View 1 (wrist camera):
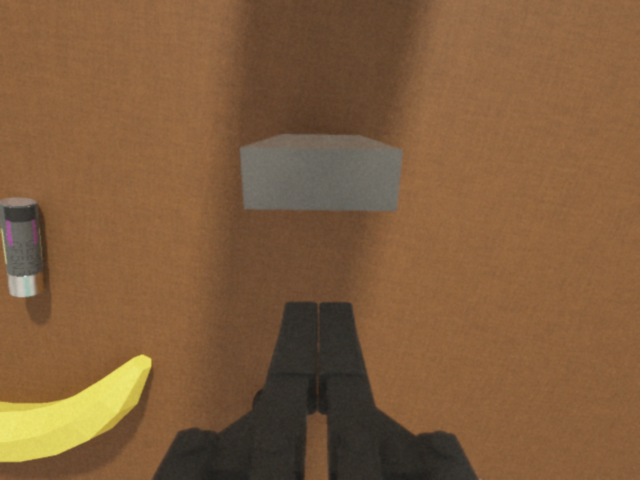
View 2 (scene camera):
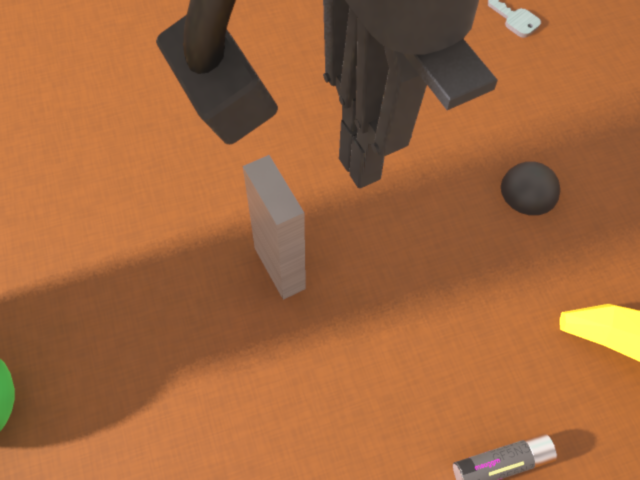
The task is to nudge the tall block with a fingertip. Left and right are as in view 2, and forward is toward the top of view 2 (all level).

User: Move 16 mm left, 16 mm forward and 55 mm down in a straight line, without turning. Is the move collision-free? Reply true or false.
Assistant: true
